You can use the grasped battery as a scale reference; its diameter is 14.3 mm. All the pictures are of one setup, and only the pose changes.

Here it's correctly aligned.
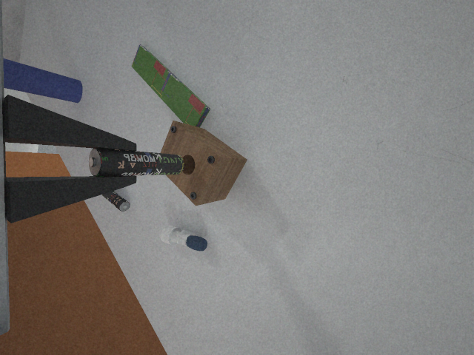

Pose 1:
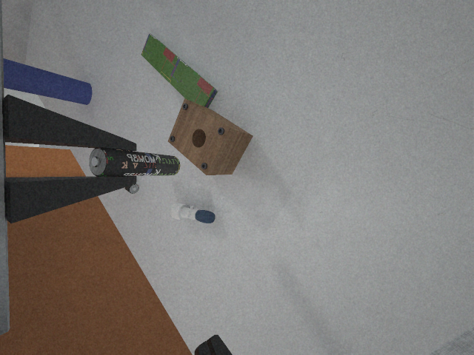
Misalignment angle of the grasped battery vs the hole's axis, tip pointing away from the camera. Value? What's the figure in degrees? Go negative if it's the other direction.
8

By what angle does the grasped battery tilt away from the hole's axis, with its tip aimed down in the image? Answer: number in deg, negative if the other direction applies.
2

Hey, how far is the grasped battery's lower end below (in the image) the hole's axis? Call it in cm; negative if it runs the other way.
2.33

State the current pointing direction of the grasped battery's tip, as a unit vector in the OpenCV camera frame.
[0.38, 0.00, 0.92]

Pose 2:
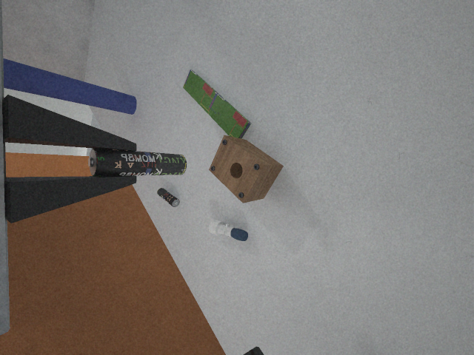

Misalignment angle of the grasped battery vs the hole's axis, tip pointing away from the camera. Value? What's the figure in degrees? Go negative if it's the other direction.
0

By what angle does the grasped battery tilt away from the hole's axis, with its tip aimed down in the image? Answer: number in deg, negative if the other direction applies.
0

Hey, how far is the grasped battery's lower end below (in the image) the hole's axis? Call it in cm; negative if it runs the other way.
-0.42

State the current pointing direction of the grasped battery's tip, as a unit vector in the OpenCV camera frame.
[0.62, -0.01, 0.78]

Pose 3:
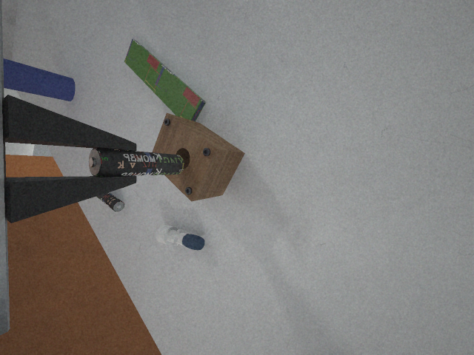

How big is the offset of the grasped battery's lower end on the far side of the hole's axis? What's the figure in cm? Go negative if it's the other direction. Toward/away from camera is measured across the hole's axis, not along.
0.15

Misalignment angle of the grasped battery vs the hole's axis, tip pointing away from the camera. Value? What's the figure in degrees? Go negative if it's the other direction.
-1

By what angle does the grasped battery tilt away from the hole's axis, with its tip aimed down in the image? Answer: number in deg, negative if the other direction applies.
0

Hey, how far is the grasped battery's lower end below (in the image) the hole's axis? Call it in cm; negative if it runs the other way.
0.44

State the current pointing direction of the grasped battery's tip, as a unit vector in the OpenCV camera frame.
[0.52, -0.02, 0.85]

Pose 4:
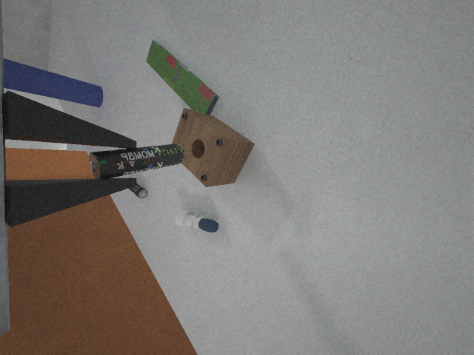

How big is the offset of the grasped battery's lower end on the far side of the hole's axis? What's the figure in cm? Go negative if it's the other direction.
-0.41

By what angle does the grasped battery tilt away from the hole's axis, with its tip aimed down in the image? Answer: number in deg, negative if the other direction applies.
-10

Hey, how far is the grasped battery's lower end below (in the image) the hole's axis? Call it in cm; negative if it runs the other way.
0.46

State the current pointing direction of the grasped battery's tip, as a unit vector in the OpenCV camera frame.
[0.57, -0.21, 0.79]

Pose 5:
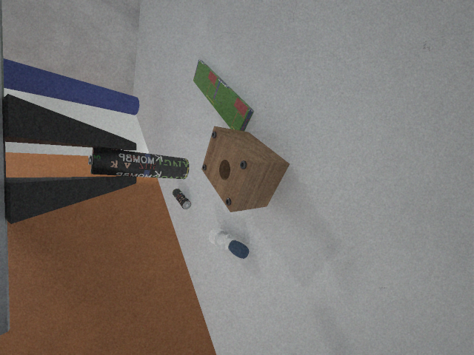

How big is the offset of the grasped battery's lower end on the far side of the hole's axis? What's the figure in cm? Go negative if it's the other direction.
0.60

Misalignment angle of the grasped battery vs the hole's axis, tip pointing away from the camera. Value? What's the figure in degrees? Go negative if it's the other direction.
3

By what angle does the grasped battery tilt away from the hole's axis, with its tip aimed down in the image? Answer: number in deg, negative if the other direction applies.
4

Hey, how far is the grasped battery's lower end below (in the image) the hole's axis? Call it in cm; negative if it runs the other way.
-0.04

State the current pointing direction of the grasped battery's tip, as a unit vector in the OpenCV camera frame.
[0.75, 0.07, 0.66]

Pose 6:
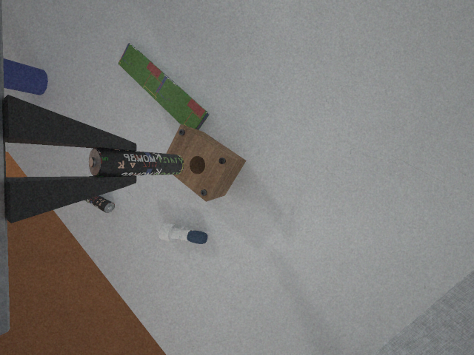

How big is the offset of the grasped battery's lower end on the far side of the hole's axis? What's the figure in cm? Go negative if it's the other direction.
-0.01

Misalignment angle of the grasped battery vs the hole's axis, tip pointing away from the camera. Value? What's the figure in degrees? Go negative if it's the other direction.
-11

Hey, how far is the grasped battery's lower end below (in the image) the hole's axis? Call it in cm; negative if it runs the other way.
0.01

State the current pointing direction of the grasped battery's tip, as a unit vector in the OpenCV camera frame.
[0.52, -0.02, 0.85]

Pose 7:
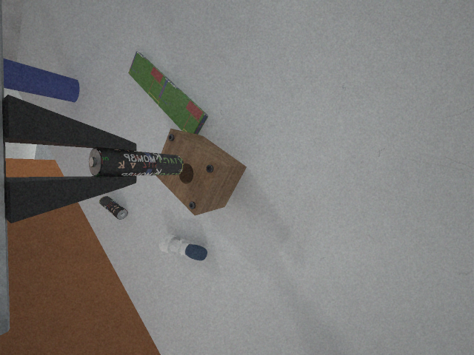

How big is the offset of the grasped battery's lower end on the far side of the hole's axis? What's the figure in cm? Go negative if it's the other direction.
0.17

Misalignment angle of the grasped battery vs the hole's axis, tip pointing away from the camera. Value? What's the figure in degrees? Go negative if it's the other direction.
0

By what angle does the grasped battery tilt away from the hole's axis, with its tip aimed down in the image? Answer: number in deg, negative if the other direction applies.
0

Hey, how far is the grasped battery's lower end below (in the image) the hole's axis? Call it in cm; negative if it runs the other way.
-0.63

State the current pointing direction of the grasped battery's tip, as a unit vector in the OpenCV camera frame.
[0.51, -0.01, 0.86]
